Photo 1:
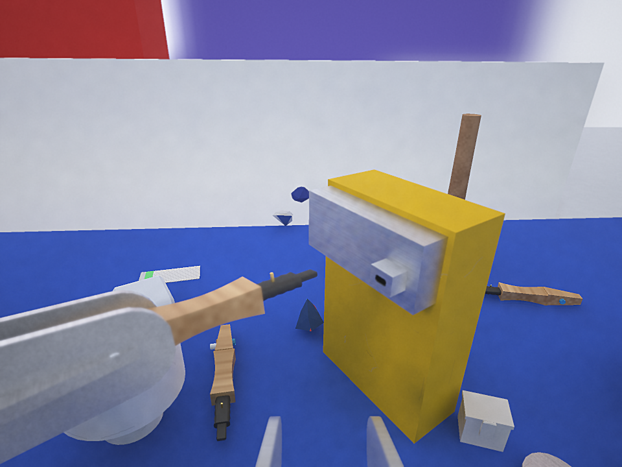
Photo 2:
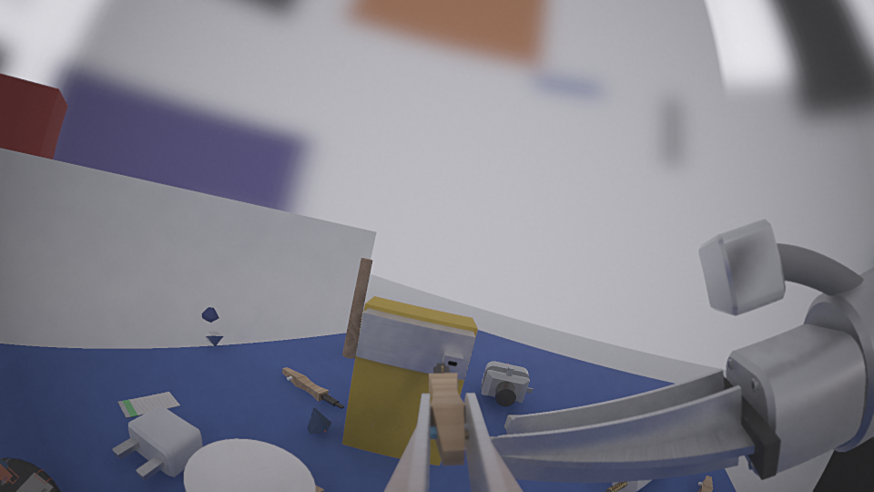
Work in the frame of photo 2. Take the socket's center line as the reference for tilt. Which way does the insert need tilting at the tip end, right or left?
Right
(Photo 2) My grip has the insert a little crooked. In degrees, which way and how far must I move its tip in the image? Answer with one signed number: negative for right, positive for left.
-2.0°
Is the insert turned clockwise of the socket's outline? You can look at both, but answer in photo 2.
No.
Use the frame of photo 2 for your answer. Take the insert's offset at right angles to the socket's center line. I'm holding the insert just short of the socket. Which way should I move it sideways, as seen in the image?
Right.
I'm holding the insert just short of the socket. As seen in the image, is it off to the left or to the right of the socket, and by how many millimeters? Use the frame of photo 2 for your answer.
To the left, 6.3 mm
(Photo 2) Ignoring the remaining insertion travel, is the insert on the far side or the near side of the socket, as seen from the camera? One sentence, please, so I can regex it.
It is on the near side.
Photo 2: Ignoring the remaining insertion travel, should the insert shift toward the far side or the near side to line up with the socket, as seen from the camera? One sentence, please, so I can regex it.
It should shift toward the far side.
